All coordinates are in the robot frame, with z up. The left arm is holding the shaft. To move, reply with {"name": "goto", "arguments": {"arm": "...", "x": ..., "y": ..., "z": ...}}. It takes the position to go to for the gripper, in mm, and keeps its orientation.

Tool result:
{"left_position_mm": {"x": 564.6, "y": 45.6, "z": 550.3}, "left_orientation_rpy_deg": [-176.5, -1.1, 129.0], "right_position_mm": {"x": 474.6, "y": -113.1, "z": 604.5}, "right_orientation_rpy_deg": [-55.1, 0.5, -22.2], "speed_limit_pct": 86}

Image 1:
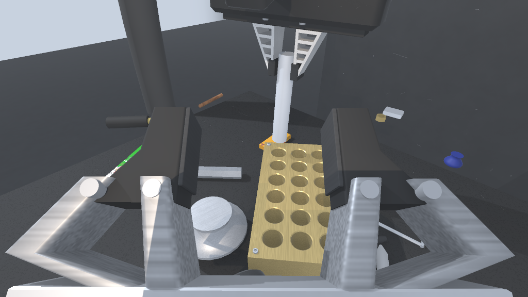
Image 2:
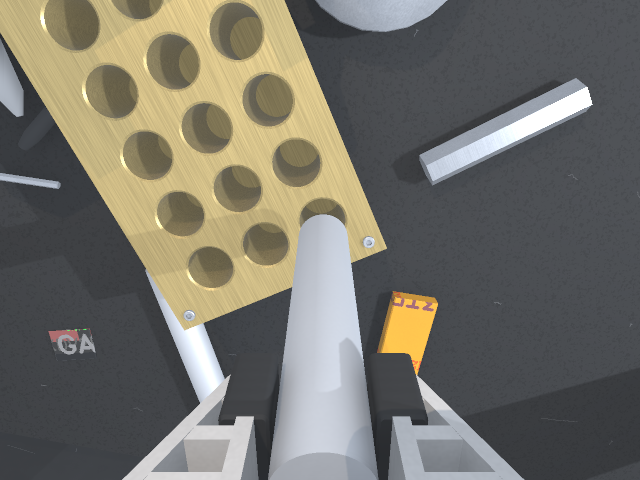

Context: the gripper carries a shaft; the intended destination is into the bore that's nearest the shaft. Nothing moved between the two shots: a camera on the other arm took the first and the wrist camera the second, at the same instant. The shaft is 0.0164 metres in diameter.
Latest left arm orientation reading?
[-176.5, -1.1, 129.0]
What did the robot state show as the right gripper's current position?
{"x": 474.6, "y": -113.1, "z": 604.5}
